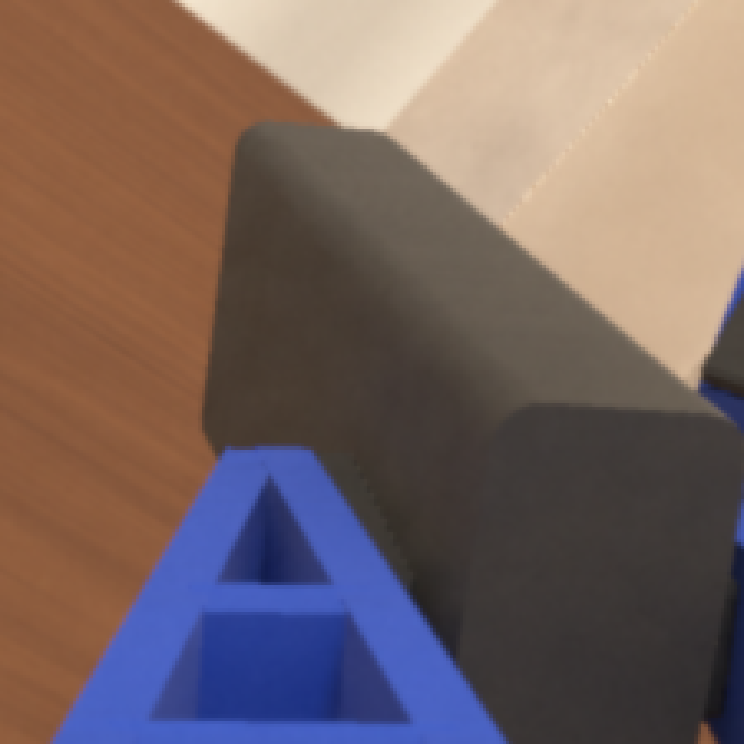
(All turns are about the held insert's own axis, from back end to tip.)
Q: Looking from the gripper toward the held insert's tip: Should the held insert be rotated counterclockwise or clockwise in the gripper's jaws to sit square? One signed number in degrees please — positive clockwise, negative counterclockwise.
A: -4
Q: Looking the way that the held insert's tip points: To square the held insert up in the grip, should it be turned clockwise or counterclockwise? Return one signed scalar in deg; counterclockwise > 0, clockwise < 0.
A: 4
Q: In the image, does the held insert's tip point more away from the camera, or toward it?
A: away
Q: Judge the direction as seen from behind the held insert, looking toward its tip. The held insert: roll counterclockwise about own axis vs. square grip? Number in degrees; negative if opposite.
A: -4
